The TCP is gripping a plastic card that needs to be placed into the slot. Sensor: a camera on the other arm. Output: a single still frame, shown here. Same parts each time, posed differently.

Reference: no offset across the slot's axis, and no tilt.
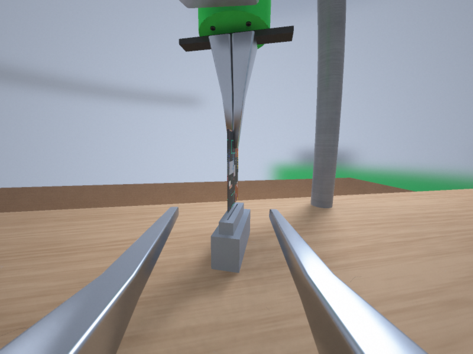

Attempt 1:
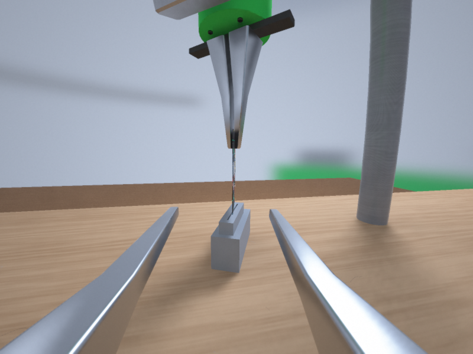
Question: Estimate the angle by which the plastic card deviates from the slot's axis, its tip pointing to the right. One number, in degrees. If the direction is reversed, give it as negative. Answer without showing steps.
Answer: 0.0

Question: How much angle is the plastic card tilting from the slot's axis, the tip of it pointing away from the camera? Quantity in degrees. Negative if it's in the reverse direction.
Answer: 0.0

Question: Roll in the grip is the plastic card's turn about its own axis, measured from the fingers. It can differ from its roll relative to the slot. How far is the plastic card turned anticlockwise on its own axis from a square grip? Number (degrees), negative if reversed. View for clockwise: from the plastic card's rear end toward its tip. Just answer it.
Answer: 30.4

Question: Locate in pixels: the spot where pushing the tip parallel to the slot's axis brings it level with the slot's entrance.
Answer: [233, 211]

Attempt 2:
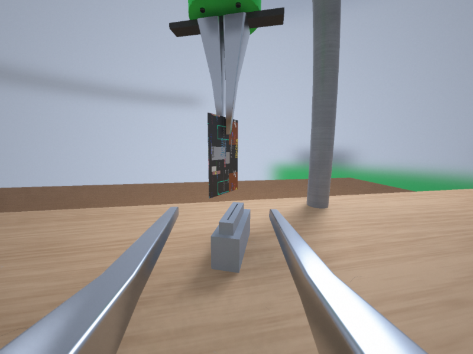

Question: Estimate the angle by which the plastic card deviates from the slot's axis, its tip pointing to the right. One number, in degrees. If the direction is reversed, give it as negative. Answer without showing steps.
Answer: 0.1

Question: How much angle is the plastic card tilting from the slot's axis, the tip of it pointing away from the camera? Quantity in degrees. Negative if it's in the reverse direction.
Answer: -1.2

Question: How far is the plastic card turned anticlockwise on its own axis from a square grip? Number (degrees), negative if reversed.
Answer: -21.5

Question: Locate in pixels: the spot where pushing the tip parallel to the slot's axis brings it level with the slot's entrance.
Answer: [224, 211]

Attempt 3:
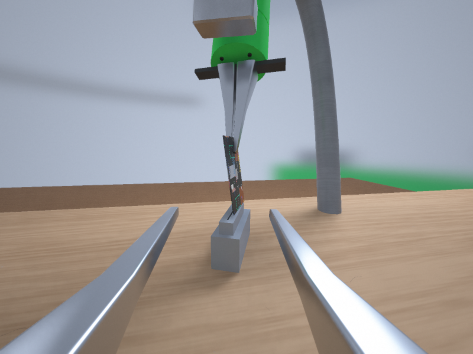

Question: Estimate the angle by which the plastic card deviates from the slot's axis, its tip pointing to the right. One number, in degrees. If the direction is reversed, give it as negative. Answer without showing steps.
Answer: 7.7

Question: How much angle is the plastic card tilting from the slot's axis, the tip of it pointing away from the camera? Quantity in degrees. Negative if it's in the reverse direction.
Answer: -1.9

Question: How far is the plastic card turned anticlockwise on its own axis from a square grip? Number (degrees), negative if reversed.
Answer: -0.2

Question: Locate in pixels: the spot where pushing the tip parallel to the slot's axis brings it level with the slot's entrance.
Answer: [239, 209]

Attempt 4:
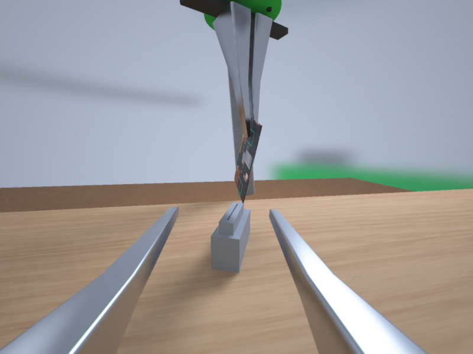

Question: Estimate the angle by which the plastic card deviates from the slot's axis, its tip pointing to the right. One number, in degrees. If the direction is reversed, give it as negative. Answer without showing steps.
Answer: -9.6

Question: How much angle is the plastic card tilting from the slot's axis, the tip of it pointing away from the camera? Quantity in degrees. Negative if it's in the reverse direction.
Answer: 17.6

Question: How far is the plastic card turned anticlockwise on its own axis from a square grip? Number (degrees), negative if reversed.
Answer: -24.9

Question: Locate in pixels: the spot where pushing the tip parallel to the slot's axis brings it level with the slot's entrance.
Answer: [238, 208]

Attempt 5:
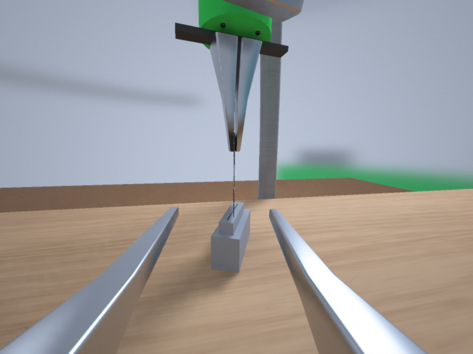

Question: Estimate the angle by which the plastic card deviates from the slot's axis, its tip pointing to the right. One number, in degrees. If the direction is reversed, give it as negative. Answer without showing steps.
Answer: 0.0

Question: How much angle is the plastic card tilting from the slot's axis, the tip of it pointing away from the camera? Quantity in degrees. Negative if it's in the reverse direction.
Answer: 0.0

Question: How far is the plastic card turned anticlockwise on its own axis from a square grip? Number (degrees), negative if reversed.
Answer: -18.0

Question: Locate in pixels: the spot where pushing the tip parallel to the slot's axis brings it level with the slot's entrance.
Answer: [233, 211]
